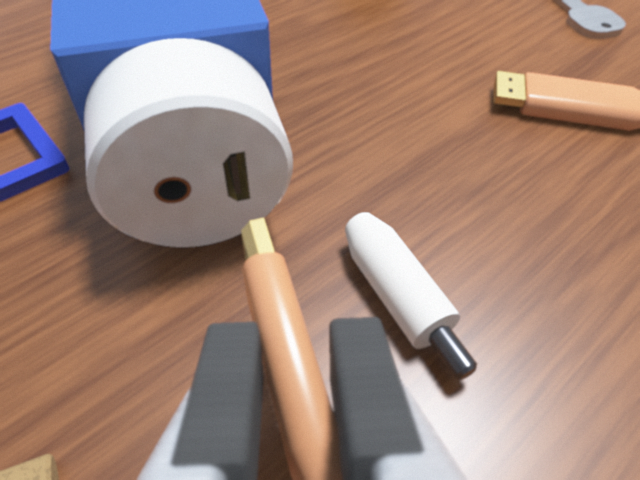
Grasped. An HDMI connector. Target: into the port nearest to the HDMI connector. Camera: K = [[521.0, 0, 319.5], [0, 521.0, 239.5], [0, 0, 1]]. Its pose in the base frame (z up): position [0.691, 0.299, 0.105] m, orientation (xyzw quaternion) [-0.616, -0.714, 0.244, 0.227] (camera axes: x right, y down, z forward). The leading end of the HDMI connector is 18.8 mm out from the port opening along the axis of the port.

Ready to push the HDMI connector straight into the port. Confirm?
Yes. It's lined up and straight, so slide it straight in.
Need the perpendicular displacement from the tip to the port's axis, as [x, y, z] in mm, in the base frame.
[0.0, 0.1, 0.0]
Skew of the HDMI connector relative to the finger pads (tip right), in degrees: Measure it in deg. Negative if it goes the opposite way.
-13
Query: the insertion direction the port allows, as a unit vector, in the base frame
[-0.91, -0.42, 0.00]
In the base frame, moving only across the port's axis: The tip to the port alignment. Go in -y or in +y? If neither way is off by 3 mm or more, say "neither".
neither
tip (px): (254, 243)
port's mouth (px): (236, 178)
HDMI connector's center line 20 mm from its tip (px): (278, 328)
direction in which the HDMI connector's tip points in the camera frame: [-0.29, -0.75, 0.60]
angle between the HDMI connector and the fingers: 33°
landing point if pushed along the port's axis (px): (236, 178)
